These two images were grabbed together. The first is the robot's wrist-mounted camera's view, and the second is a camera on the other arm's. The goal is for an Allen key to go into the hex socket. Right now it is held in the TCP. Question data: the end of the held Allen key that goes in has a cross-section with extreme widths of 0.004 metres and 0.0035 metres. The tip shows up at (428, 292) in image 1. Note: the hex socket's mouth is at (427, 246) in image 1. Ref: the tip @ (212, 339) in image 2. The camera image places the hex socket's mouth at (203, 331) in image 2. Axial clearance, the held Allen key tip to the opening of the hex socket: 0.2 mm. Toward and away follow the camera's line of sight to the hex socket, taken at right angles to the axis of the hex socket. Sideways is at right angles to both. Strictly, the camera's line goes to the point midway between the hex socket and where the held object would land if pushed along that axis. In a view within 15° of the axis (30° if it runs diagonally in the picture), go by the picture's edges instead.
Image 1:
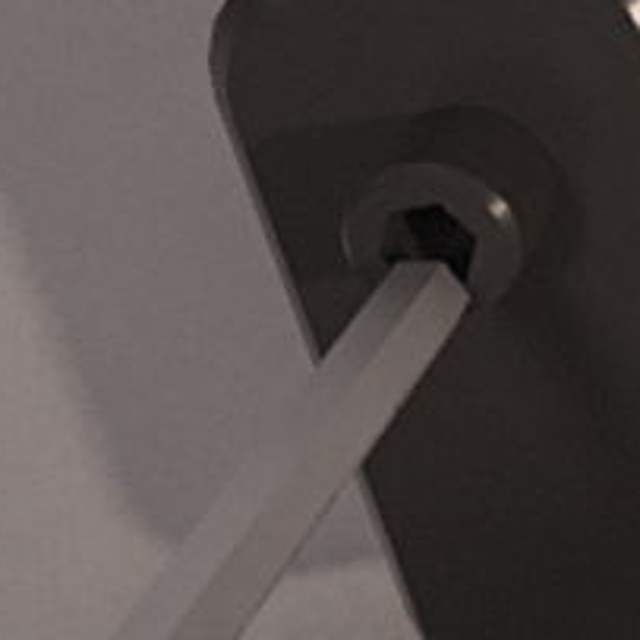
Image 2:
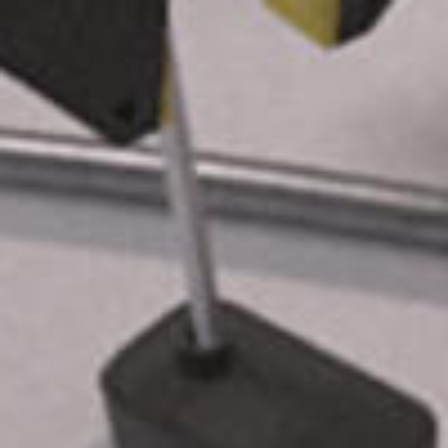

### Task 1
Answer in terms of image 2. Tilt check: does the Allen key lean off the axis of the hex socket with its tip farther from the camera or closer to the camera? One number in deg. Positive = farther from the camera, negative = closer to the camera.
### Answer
0

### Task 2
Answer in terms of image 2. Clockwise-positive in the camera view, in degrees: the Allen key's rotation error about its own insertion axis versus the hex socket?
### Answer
10°

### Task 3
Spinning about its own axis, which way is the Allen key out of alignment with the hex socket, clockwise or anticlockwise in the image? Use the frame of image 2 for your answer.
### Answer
It's out clockwise.

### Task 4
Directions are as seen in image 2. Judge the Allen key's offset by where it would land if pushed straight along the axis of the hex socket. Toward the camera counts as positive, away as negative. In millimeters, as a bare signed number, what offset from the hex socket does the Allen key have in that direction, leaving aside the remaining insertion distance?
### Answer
2.0

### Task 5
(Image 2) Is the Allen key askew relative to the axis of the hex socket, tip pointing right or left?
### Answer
right

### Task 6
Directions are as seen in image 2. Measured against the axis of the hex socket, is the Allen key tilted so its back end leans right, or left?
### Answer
left
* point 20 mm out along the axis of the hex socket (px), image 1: (179, 608)
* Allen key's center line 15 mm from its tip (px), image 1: (240, 549)
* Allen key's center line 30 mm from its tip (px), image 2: (175, 144)
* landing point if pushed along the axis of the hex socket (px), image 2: (212, 340)
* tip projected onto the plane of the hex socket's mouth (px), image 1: (430, 289)
